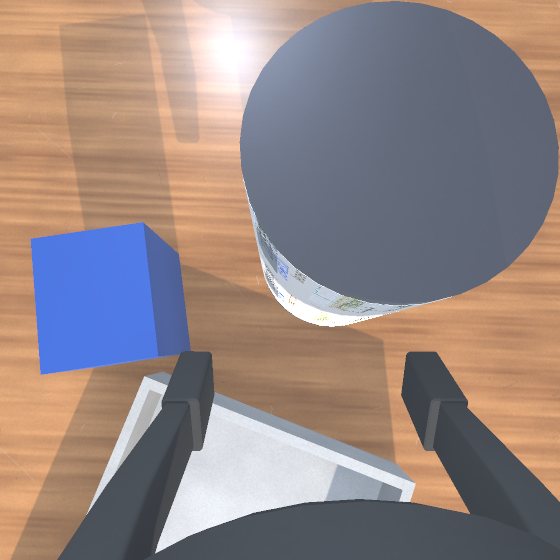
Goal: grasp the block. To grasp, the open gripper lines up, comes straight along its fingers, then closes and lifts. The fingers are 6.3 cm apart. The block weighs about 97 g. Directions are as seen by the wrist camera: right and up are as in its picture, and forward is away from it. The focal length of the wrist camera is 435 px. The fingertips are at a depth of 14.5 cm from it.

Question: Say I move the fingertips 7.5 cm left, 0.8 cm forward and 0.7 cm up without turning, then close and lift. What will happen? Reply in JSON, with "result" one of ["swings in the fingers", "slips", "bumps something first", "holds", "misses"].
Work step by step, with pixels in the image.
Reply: Open fingertips: [2, 349] and [183, 350]
Their height above the table: 5.3 cm
Way in: clear.
The fingers overlap it by 0.7 cm from their tips.
Width at the pads: 4.0 cm
Once gripped, the pads press on it about 5° from head-on.
Weight: about 97 g
Center of mass: [122, 303]
The pads can hold that.
Answer: {"result": "holds"}

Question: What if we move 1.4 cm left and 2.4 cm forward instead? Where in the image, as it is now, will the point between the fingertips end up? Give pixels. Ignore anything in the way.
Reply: [267, 361]

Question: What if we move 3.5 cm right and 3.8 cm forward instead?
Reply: [384, 353]

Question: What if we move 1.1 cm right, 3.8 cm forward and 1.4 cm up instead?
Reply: [329, 321]

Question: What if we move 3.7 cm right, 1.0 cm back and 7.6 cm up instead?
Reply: [430, 134]
